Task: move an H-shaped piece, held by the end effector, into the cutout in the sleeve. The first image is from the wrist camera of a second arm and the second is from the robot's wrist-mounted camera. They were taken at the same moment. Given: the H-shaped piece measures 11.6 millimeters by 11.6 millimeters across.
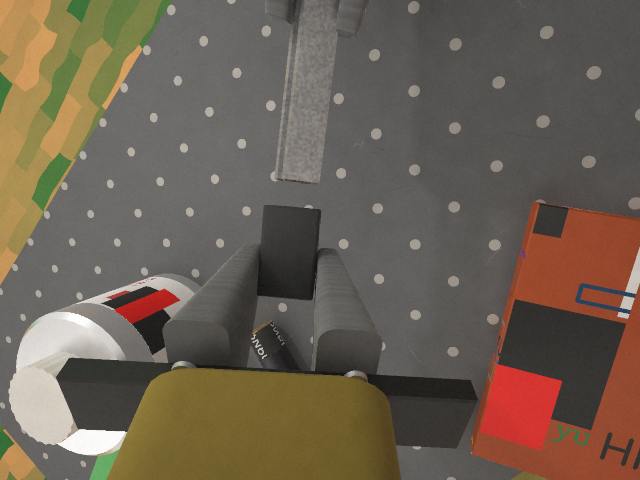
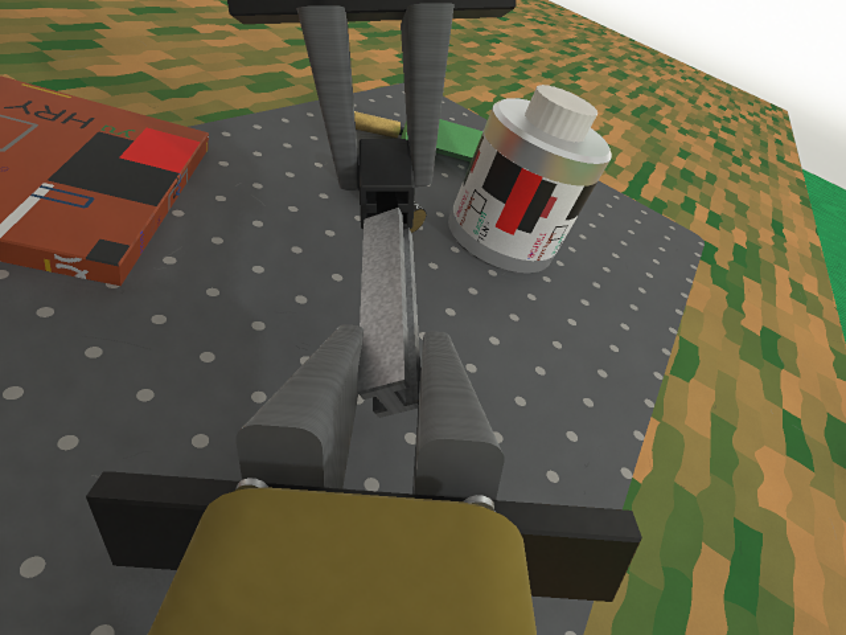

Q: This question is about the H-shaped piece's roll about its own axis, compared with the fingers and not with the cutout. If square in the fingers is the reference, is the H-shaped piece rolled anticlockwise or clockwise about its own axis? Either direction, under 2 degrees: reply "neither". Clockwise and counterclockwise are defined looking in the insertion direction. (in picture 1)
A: Anticlockwise
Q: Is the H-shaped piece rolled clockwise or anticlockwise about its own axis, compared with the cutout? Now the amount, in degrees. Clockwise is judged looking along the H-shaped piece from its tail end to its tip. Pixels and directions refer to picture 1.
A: Anticlockwise, 23.6 degrees
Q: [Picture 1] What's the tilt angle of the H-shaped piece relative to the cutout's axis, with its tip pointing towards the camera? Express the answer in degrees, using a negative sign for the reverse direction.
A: -2.1
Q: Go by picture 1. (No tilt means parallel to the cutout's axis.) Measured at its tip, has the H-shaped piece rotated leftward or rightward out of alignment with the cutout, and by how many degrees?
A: Leftward, 1.8°
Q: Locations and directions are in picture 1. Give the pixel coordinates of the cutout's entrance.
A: [294, 207]
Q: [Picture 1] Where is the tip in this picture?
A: [296, 182]
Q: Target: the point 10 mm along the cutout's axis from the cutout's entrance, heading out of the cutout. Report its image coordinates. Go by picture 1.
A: [296, 176]
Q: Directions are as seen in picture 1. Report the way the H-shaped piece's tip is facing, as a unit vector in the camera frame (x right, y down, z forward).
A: [-0.12, 0.98, 0.12]
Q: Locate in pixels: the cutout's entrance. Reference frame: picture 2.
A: [387, 208]
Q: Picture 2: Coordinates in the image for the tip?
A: [388, 226]
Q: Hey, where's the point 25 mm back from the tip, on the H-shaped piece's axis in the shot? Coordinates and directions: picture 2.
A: [389, 280]
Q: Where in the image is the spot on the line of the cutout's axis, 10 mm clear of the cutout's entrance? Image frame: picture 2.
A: [388, 228]
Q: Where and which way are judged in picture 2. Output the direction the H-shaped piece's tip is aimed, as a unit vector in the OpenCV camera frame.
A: [-0.05, -0.73, 0.69]
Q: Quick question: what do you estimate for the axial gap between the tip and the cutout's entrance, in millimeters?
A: 8 mm
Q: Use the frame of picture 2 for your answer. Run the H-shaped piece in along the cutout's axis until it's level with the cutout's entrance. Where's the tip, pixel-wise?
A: [387, 210]
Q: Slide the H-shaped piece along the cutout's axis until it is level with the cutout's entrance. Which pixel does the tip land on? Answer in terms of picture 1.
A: [294, 207]
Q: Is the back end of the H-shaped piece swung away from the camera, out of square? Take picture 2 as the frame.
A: No
